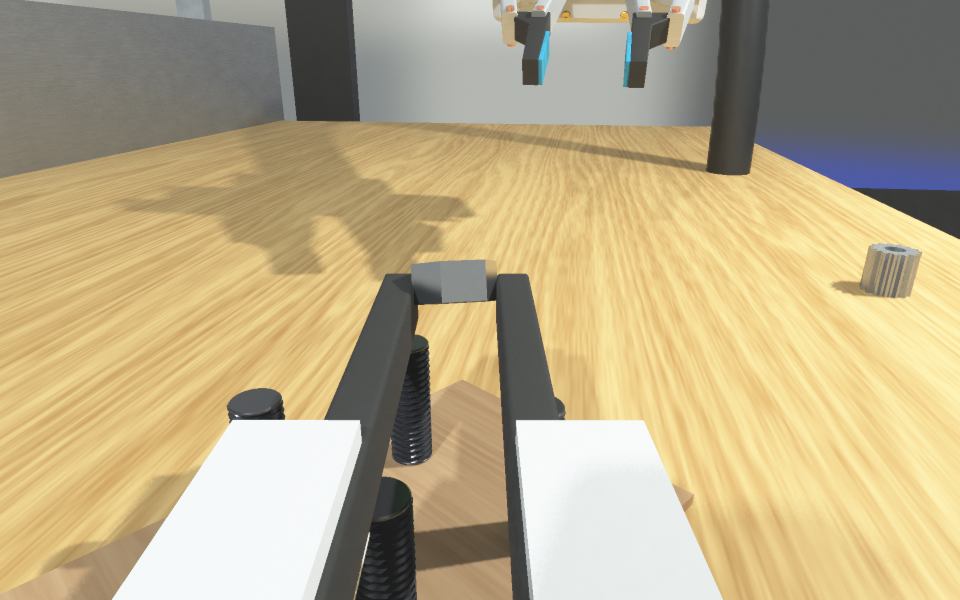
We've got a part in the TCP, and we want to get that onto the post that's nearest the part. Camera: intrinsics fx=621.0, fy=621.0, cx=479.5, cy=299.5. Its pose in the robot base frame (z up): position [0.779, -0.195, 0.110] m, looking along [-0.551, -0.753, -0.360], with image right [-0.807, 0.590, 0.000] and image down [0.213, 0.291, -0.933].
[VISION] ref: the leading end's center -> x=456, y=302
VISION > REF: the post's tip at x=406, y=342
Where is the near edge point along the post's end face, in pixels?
x=406, y=351
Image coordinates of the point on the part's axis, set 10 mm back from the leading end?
x=454, y=263
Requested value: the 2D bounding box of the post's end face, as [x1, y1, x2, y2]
[385, 333, 428, 351]
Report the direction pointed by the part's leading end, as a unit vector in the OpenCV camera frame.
[0.05, 1.00, 0.01]
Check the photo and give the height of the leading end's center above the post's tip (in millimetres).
13.1 mm
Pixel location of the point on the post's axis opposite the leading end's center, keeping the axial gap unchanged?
x=404, y=296
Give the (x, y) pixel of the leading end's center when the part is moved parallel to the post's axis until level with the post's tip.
x=457, y=349
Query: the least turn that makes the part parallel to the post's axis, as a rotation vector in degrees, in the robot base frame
[-18, 10, 0]
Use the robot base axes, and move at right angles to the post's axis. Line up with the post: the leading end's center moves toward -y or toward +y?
-y
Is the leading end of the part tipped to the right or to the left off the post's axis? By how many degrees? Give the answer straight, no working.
right, 1.2°
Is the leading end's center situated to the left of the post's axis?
no
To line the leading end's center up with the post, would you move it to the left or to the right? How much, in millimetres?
left, 13.2 mm
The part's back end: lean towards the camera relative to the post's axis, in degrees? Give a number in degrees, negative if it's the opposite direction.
-20.7
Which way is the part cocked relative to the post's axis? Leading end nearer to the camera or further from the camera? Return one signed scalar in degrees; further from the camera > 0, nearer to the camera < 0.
-20.7
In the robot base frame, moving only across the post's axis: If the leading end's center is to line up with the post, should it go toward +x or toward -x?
+x
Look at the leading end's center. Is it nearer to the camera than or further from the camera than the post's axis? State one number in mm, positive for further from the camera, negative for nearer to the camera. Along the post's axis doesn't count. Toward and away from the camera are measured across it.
-5.6
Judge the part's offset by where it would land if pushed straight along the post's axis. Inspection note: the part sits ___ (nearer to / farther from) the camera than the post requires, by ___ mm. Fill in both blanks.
Nearer to, 5.6 mm
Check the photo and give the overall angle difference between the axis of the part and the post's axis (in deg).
20.7°
